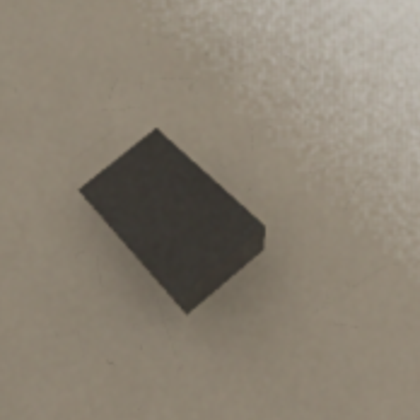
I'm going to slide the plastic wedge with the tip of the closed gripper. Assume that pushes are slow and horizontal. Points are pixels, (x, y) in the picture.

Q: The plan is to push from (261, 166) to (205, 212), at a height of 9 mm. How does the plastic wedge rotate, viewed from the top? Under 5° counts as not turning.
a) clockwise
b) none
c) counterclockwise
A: b

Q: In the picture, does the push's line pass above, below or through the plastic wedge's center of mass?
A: Through it

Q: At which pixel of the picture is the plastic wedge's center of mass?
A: (183, 229)

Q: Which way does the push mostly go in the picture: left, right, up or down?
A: left
